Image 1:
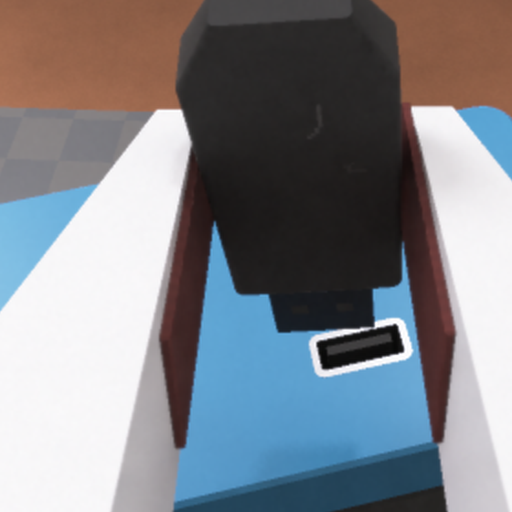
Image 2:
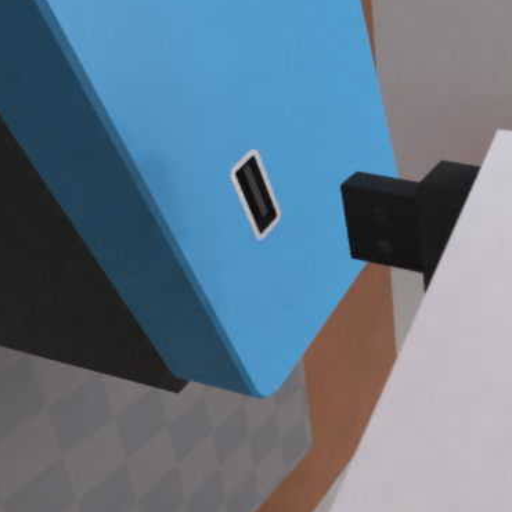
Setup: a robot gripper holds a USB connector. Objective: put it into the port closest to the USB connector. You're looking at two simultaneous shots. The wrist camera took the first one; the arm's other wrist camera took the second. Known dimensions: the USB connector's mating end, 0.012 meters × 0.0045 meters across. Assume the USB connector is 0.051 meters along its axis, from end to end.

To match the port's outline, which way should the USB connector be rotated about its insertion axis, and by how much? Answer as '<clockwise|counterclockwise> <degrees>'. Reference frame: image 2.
counterclockwise 10.7
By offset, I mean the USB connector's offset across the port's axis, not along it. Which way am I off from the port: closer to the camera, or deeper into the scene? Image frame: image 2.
Closer to the camera.
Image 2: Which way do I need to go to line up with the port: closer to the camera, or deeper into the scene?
Deeper into the scene.
